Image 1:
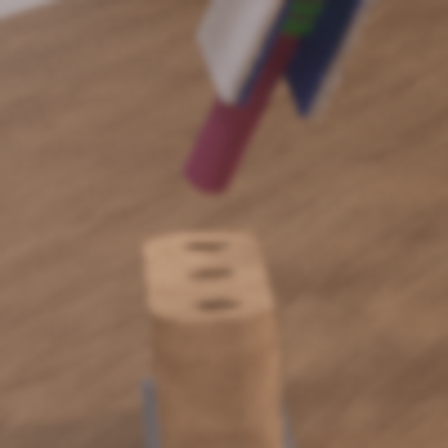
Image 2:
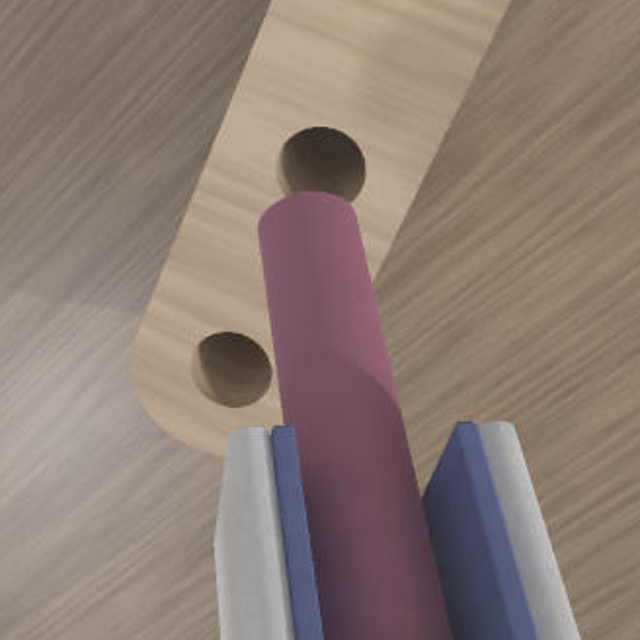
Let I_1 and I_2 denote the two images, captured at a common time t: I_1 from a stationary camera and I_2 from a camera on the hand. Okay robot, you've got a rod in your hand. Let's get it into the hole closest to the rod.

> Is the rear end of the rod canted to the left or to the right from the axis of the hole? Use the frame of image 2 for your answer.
Right
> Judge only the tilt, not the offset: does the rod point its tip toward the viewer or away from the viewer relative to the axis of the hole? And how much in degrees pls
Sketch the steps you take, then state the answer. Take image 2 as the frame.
Tip at [305, 214]
30 mm back along its center line: [357, 504]
If it were straight, that would be at [262, 338]
The difference has a component of 157.9 px away from the viewer
At about 11.99 px/mm, that's 157.9 / 11.99 = 13.2 mm
Its rear end leans asin(13.2 / 30) = 26° that way, so its tip points toward the viewer
Final answer: Toward, 26 deg
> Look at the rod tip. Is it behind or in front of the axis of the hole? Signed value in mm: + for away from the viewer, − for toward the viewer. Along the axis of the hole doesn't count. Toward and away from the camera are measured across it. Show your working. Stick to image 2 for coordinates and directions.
Image 2: tip at [305, 214], hole at [320, 170]
Image 1: tip at [203, 183], hole at [210, 274]
Let g be the gap along the axis, d the offset away from image 2's camera, and s the offset to the right in image 2
s ≈ -0.1 mm
In image 2 it looks 4.6 mm out along the axis: 0.26 g + 0.96 d = 4.6
In image 1 it looks 18.0 mm out along the axis: 0.98 g - 0.2 d + 0.02 s = 18.0
Solving: g = 18.3 mm, d = -0.2 mm
Final answer: -0.2
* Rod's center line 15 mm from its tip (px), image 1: [230, 125]
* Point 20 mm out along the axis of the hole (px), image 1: [203, 175]
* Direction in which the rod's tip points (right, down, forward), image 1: [-0.46, 0.66, 0.59]
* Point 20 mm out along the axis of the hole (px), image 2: [303, 221]
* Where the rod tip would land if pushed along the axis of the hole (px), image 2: [320, 168]
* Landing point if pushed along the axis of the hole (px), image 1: [210, 274]
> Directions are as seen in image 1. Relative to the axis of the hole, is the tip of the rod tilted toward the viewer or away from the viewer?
Away
